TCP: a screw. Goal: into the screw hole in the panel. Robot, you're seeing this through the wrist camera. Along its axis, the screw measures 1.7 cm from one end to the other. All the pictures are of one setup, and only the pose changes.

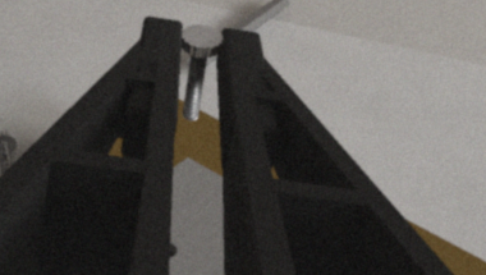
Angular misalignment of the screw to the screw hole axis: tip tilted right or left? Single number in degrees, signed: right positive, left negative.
1
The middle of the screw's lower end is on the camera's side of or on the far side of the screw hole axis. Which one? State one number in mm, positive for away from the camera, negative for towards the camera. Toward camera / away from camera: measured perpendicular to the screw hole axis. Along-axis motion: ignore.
3
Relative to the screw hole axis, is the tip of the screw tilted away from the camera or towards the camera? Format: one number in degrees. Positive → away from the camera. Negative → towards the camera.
5
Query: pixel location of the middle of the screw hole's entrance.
[166, 249]

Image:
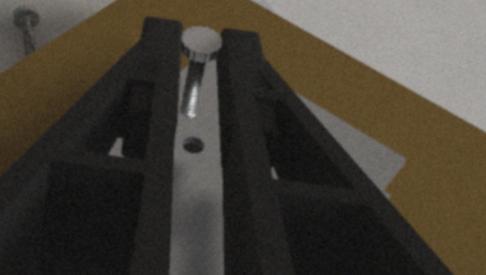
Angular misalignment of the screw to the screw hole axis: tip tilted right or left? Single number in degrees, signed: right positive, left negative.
0
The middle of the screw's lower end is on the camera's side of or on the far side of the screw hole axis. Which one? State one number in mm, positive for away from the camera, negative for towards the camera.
0
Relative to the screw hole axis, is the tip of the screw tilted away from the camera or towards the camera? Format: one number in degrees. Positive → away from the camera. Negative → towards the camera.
0
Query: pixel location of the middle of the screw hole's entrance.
[193, 145]

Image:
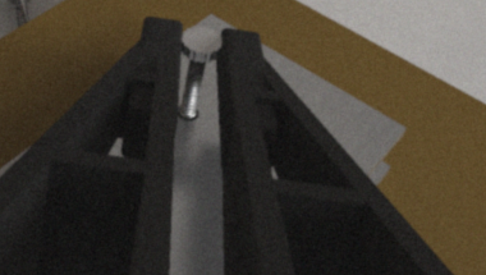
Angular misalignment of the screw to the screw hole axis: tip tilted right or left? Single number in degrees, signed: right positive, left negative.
0
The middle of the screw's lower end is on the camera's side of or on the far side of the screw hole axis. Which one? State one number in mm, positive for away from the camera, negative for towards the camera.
0
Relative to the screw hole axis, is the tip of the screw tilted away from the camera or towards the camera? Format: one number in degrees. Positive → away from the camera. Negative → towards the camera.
0
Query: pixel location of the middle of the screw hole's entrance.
[187, 112]

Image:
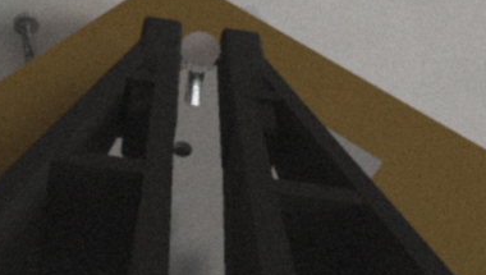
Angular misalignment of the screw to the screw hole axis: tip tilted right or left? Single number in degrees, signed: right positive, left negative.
2
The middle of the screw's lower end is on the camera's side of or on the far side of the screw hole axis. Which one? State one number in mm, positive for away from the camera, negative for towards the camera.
-3
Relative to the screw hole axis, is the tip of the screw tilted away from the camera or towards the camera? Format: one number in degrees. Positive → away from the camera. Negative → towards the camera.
16
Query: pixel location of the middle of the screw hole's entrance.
[181, 149]
